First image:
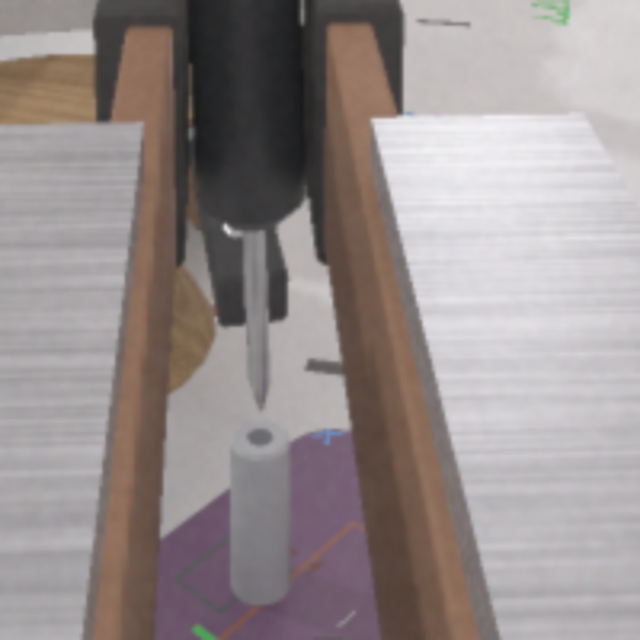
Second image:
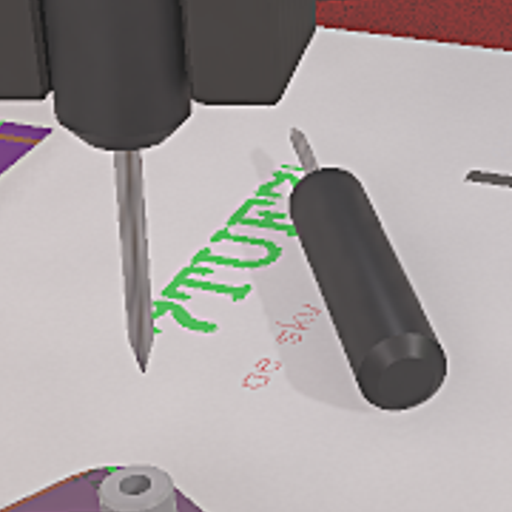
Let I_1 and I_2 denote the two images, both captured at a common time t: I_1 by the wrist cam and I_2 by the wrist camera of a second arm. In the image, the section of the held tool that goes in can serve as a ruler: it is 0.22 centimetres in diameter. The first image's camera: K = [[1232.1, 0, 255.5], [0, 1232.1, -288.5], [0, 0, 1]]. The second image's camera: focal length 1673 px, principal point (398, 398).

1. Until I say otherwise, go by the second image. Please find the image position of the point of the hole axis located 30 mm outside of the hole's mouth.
(84, 177)

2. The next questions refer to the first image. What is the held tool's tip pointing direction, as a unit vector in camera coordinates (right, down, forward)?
[0.04, 0.99, 0.16]

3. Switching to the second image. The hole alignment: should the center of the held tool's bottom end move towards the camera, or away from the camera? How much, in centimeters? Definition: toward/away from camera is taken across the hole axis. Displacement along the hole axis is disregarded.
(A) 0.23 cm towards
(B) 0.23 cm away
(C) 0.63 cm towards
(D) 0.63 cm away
C

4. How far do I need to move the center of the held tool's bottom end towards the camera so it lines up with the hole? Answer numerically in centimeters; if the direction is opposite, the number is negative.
+0.63

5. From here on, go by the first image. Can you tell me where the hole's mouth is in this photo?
(260, 437)

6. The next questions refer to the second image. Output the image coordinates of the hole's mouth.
(135, 484)

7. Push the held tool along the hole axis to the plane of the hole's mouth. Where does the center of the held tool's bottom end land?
(153, 438)

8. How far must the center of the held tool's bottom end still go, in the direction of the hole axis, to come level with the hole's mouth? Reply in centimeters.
0.74 cm

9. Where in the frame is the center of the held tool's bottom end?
(143, 371)

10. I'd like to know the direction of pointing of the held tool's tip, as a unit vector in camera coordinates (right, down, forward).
[-0.01, 0.86, 0.51]

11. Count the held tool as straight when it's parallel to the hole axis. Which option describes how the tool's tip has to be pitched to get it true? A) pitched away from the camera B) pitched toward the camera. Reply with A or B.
A

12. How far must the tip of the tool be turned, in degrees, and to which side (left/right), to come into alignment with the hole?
4 degrees, right

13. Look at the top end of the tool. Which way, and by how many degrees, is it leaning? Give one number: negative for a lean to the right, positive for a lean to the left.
-4°

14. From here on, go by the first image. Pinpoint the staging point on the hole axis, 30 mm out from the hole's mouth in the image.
(259, 165)

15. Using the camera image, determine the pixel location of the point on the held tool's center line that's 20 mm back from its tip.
(253, 229)

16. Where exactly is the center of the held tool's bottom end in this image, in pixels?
(261, 410)

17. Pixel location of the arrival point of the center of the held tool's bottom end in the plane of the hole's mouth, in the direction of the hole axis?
(261, 480)

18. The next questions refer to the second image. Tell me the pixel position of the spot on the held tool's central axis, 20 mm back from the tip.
(127, 157)

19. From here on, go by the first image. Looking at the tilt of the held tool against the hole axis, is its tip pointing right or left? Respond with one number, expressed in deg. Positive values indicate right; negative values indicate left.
+2

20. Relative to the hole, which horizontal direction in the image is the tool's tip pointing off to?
Right
